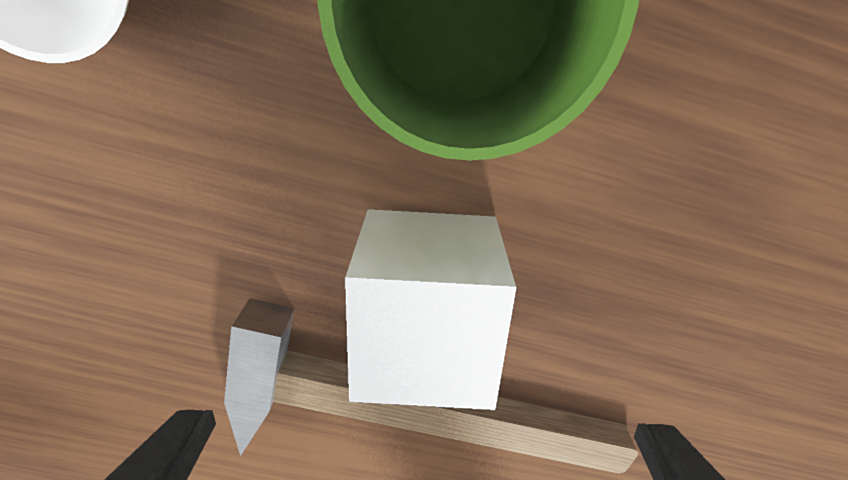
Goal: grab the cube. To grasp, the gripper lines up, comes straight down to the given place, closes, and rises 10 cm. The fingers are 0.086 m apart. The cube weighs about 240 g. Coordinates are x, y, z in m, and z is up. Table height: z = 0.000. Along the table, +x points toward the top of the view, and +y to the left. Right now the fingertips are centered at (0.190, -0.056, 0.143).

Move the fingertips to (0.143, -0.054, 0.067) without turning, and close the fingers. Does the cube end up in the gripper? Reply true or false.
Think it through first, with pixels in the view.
Open fingertips: (316, 347) and (531, 353)
Their height above the table: 0.067 m
Way in: clear.
Between the pads: nothing. They close 0.003 m short of it.
Answer: false

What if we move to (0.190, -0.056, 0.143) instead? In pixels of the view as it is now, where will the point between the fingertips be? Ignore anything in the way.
(424, 423)

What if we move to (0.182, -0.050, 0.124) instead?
(400, 383)

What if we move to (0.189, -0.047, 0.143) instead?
(378, 426)

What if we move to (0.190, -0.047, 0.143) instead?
(380, 422)

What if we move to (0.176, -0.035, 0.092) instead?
(360, 322)

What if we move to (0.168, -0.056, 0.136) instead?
(424, 462)

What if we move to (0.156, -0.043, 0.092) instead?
(389, 370)
